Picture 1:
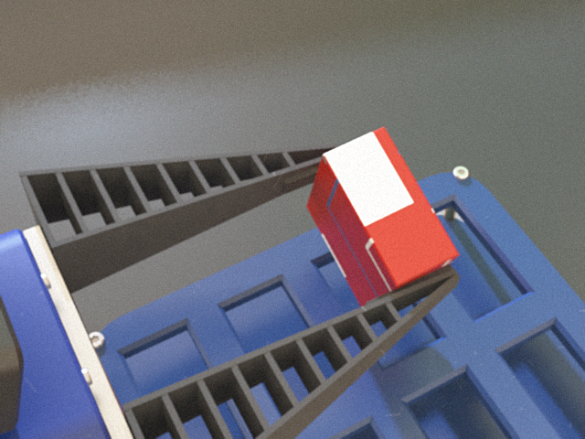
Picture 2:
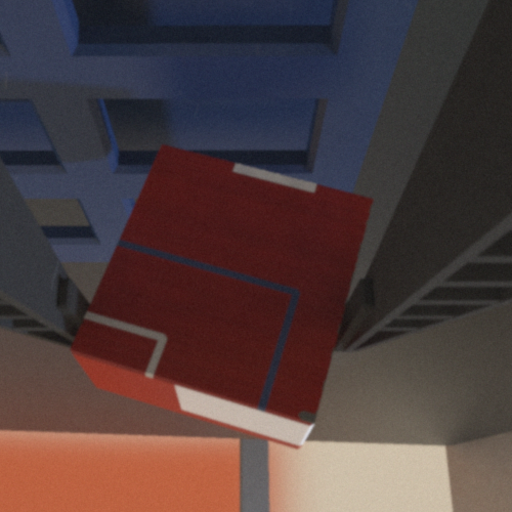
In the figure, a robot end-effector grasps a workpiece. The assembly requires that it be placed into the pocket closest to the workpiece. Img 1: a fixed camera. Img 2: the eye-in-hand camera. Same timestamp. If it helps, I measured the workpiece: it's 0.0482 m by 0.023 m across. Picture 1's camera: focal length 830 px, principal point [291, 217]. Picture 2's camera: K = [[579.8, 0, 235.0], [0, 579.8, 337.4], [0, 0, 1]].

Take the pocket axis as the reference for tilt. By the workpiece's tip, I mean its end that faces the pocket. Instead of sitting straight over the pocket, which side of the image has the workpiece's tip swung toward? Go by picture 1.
Left
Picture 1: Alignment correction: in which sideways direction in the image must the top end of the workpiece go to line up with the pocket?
Left
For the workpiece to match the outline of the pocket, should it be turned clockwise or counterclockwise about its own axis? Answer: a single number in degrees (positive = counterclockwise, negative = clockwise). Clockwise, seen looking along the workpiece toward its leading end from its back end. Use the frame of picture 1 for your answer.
0
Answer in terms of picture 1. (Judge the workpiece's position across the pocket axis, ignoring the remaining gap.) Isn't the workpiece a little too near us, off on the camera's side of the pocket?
No
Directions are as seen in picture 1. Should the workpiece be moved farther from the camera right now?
No
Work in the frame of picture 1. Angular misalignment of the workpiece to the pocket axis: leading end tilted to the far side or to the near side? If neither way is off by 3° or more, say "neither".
Far side
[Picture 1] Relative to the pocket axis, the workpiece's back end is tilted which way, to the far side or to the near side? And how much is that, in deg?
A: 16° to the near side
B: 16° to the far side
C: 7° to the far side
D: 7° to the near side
A
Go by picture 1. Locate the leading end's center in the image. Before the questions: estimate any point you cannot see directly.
[362, 248]
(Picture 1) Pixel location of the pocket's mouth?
[376, 297]
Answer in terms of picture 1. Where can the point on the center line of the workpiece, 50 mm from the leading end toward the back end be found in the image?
[388, 206]
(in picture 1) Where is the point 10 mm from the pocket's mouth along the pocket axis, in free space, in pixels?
[379, 284]
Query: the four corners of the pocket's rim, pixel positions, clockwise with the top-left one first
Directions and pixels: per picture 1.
[315, 262], [370, 236], [441, 335], [383, 366]
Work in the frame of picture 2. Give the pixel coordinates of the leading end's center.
[263, 200]
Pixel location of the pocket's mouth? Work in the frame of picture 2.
[210, 139]
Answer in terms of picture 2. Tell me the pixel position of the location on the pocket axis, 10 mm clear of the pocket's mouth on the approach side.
[209, 174]
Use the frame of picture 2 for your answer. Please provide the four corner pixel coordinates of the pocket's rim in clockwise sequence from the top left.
[95, 103], [320, 103], [307, 170], [117, 170]
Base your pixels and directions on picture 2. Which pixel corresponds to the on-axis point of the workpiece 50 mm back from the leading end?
[195, 394]
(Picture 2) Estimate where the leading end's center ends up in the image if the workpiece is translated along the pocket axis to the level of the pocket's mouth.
[262, 140]
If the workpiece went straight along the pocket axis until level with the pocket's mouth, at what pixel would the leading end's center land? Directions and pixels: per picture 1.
[359, 272]
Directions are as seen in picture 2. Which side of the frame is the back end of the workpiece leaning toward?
Left
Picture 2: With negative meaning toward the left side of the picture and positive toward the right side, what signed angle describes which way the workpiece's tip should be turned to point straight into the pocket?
-17°
